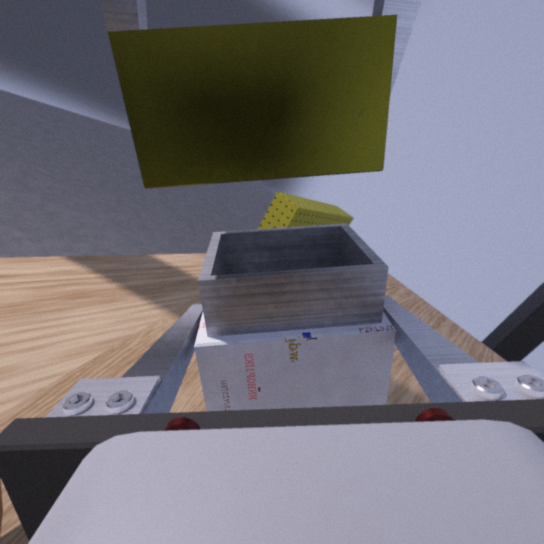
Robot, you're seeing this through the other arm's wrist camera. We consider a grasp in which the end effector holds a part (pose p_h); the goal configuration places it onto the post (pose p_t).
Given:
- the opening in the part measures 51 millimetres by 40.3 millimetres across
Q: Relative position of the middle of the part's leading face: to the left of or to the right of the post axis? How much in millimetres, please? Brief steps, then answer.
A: Leading end at (261, 167), post at (286, 246)
Gap along the axis ≈ 23.6 mm
Pushed straight on, it lands at (266, 244)
Its miss has a component of 19.8 px to the left
Scale that way ≈ 3.16 px/mm
Offset = 19.8 / 3.16 = 6.3 mm
Answer: 6.3 mm left
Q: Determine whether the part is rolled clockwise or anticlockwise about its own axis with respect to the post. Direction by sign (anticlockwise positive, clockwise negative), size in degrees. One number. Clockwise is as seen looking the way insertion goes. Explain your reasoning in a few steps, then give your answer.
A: Across its leading end, its midline runs from (167, 174) to (354, 160)
Matched to the post, that would run from (167, 174) to (354, 160)
So it's rolled about 0°
Answer: 0
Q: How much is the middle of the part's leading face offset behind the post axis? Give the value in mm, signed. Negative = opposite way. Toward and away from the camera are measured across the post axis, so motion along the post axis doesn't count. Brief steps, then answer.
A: Leading end at (261, 167), post at (286, 246)
Gap along the axis ≈ 23.6 mm
Pushed straight on, it lands at (266, 244)
Its miss has a component of 3.5 px away from the viewer
Scale that way ≈ 1.13 px/mm
Offset = 3.5 / 1.13 = 3.1 mm
Answer: 3.1
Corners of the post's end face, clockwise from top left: (213, 232), (347, 223), (388, 266), (197, 280)
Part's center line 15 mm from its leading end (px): (257, 108)
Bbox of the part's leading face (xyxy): [144, 153, 383, 189]
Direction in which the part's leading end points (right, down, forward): [0.06, 0.90, 0.44]
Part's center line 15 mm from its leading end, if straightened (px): (258, 108)
